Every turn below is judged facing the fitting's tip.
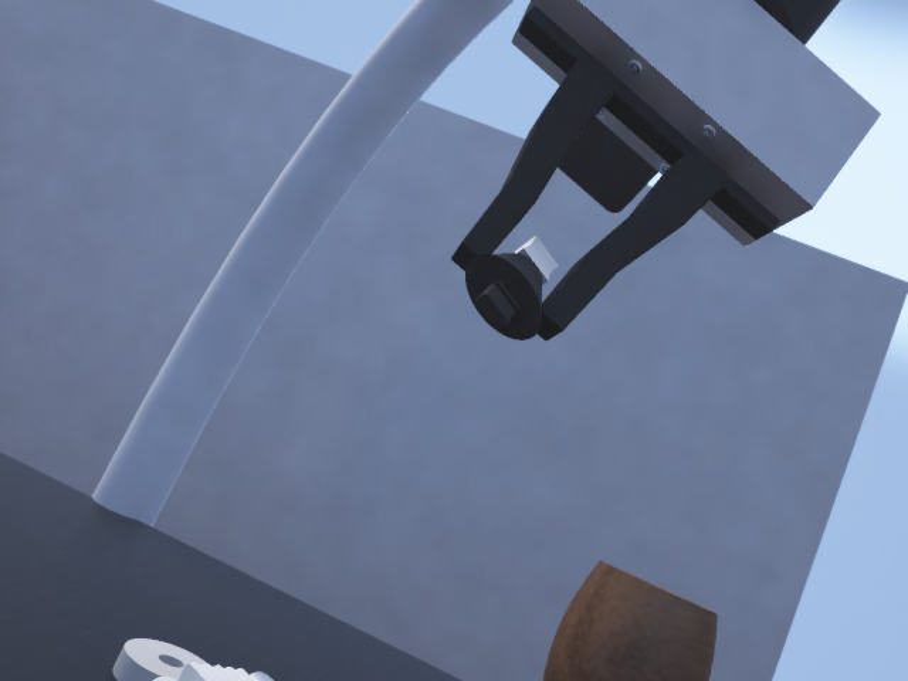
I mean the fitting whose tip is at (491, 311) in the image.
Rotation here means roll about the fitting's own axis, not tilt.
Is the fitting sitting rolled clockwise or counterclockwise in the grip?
clockwise
